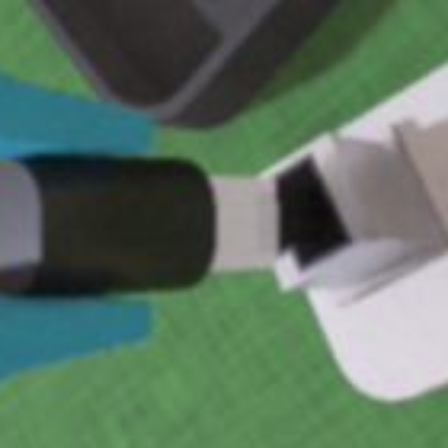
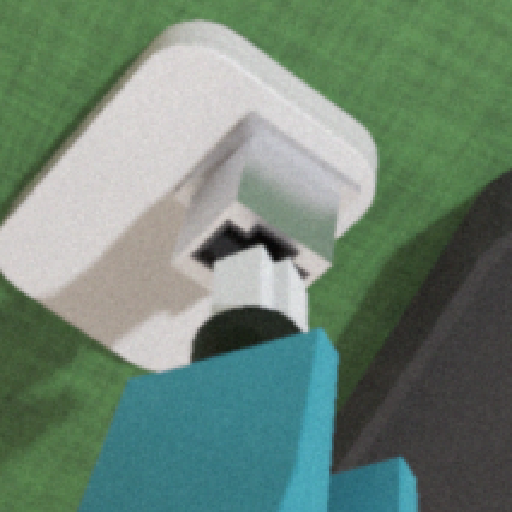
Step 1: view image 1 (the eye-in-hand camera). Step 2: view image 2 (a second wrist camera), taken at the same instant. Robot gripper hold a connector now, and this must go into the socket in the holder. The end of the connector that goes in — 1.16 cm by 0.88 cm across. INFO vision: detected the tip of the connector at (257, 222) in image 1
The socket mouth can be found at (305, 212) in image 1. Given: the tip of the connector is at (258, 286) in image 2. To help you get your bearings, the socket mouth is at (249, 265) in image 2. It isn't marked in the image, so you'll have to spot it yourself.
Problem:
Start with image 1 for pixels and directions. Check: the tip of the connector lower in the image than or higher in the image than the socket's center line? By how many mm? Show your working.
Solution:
Tip at (257, 222), socket at (305, 212)
Gap along the axis ≈ 7.2 mm
Pushed straight in, it lands at (285, 223)
Its miss has a component of 11.9 px down in the image
Scale that way ≈ 7.41 px/mm
Offset = 11.9 / 7.41 = 1.6 mm
So: Lower, 1.6 mm

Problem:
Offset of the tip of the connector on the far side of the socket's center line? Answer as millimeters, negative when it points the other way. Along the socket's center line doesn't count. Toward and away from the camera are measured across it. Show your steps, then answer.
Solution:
Image 1: tip at (257, 222), socket at (305, 212)
Image 2: tip at (258, 286), socket at (249, 265)
Let g be the gap along the axis, d the offset away from image 1's camera, and s the offset downward in image 1
s ≈ 1.6 mm
In image 1 it looks 6.1 mm out along the axis: 0.49 g + 0.87 d - 0.01 s = 6.1
In image 2 it looks 2.4 mm out along the axis: 0.65 g - 0.41 d - 0.64 s = 2.4
Solving: g = 7.2 mm, d = 3.0 mm
So: 3.0

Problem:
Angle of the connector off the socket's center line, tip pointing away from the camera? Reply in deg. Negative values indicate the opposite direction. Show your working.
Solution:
If it were straight, the connector would be seen about 31° from end-on
It's seen about 40° from end-on
Its back end leans 40 - 31 = 9° away from the camera, so its tip points towards the camera
So: -9

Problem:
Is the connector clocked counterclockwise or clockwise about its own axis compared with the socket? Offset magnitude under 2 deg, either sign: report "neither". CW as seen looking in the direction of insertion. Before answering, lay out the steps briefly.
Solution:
Across its tip, its midline runs from (257, 178) to (257, 266)
Matched to the socket, that would run from (241, 183) to (273, 262)
So it's rolled about 27° clockwise
So: Clockwise

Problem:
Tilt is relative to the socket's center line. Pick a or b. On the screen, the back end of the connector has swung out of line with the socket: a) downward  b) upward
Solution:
a
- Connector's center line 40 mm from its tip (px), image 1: (21, 227)
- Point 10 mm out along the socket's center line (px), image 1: (267, 210)
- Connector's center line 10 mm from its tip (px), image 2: (257, 332)
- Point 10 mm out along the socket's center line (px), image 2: (239, 313)
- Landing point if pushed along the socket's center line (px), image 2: (265, 251)

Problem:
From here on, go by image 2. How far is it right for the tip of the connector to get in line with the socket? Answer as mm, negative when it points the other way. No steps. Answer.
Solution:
-1.7

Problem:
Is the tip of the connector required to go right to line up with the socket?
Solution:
No
